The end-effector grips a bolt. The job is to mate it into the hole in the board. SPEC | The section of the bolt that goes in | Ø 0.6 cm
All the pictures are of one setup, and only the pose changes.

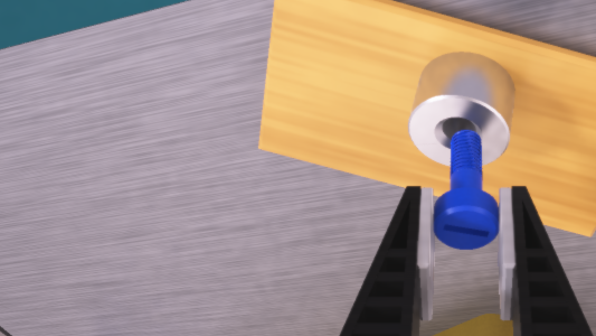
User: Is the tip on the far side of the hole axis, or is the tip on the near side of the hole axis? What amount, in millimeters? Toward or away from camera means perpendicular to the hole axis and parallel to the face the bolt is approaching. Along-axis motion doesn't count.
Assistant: 0.9 mm to the near side
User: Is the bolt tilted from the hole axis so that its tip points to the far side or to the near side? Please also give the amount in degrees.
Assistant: 3° to the far side
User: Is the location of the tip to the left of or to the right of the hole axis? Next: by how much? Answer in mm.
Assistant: 1.7 mm right
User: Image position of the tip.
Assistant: (466,140)
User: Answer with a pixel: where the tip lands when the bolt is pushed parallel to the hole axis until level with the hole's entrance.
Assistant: (467,133)

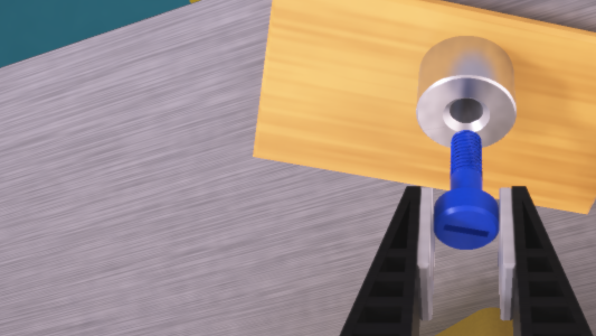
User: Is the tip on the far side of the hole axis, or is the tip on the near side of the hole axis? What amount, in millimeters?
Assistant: 0.1 mm to the far side
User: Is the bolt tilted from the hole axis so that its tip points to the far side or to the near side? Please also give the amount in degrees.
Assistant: 0°
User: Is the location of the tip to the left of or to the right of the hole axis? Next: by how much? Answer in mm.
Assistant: 0.0 mm
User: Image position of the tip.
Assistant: (466,140)
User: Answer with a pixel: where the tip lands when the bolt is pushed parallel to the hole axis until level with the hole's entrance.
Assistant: (466,115)
